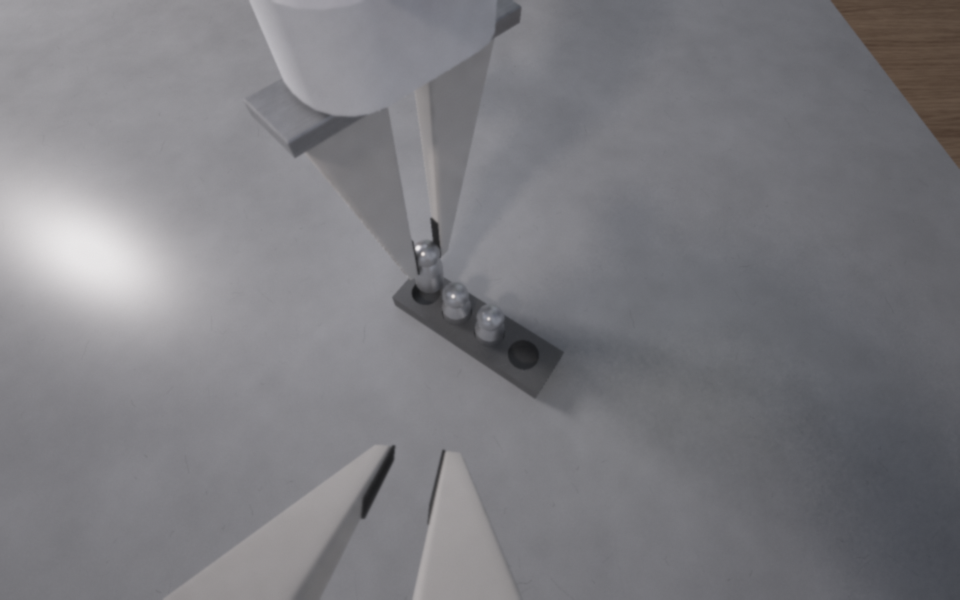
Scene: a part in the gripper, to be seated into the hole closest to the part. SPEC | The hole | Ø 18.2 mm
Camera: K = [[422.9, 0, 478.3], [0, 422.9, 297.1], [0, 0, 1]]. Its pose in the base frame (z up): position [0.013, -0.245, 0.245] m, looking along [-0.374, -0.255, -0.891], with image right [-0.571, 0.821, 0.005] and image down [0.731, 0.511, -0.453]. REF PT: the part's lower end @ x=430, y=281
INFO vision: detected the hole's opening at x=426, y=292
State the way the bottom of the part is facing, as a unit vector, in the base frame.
[-0.01, -0.04, -1.00]

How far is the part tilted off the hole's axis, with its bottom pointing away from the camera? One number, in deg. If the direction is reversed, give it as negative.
2.1

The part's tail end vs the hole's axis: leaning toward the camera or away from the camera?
Toward

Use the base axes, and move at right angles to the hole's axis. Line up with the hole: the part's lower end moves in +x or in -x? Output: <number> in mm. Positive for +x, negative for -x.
4.1

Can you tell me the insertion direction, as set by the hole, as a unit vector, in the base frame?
[0.00, 0.00, -1.00]

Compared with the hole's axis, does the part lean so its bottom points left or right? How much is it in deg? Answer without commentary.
Left, 1.2 deg

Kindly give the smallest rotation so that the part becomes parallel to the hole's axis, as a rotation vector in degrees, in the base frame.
[2, -1, 0]

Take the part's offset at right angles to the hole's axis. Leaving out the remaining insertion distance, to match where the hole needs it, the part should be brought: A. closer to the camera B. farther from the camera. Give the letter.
A

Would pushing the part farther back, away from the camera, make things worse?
Yes
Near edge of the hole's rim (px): x=428, y=304
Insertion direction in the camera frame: [0.00, 0.45, 0.89]
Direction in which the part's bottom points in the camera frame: [-0.03, 0.42, 0.90]
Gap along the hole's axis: 9.1 mm
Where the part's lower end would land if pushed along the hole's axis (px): x=431, y=288
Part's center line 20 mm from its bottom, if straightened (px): x=426, y=263
